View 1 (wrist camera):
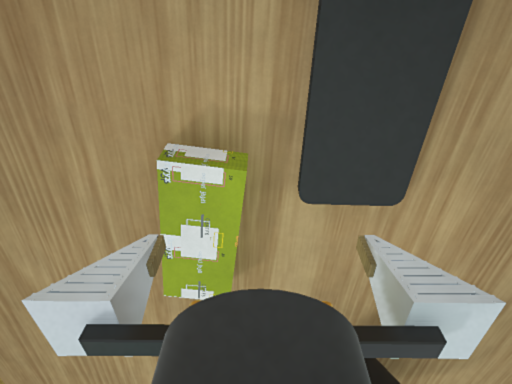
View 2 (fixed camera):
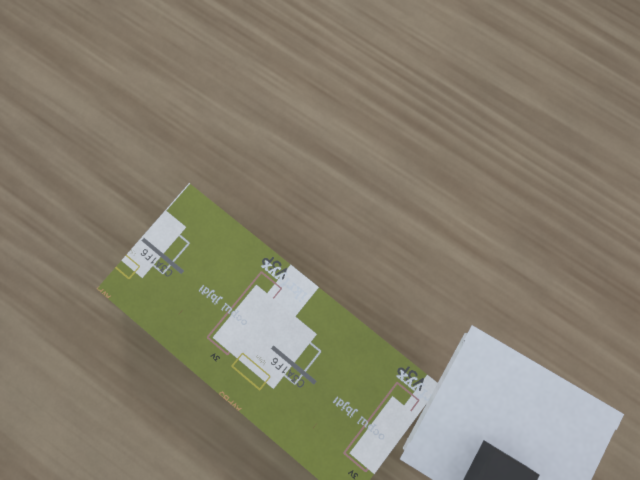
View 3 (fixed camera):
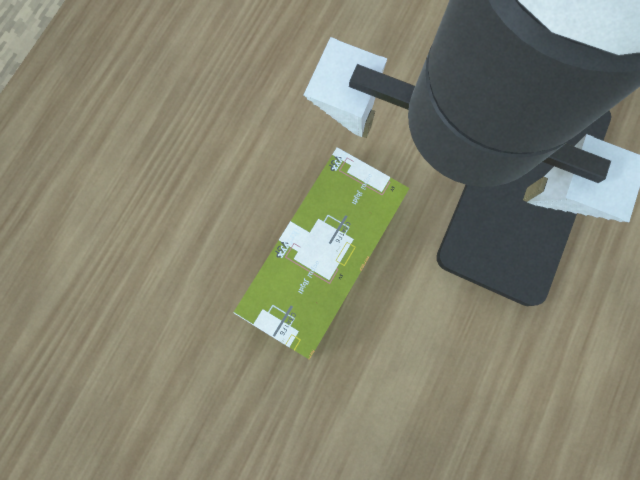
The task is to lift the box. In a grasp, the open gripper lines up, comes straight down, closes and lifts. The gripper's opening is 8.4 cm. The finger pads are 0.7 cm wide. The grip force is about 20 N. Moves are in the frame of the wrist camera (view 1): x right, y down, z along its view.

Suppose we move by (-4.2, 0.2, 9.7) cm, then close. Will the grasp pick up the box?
Yes.

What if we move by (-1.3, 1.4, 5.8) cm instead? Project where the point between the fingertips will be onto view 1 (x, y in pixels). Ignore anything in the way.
(238, 248)

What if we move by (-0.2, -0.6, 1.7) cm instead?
(255, 223)

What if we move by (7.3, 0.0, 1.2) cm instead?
(413, 236)

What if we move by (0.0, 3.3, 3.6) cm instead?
(259, 288)
